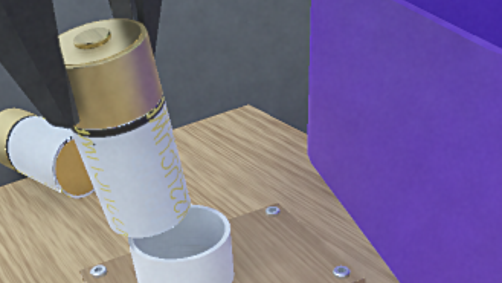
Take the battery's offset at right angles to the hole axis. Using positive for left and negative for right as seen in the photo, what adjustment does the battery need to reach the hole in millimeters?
-7.8 mm
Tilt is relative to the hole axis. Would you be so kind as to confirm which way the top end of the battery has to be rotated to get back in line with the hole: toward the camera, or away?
Away
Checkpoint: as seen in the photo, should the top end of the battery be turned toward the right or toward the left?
right
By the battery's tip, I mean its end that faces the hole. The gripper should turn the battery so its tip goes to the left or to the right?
So the tip goes to the left.
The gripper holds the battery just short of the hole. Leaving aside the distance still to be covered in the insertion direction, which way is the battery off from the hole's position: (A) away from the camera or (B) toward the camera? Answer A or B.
A
